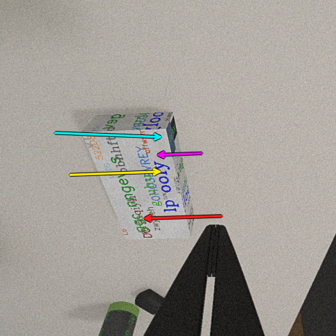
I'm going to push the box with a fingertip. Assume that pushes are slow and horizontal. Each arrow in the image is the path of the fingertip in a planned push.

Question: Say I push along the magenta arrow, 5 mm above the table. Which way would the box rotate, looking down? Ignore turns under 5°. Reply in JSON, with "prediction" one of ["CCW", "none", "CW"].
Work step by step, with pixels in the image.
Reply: The push goes from [201, 153] to [158, 154].
In the image, it goes mostly left.
The center of mass is at [147, 181]. Projected to the push's height, it's at [150, 174].
The push's line passes above the center of mass.
Pushing left, above the center of mass, turns it counterclockwise.
Answer: {"prediction": "CCW"}
